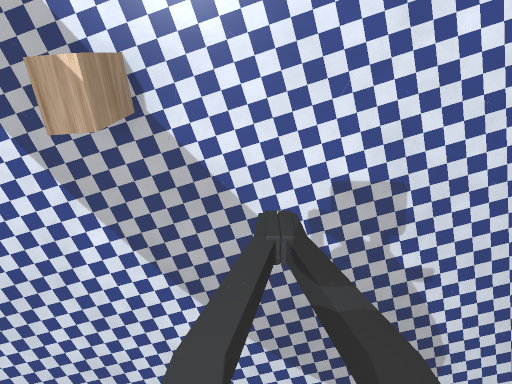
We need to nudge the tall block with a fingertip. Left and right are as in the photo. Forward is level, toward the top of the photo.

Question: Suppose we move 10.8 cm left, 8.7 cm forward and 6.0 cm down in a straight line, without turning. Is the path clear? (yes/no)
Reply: yes
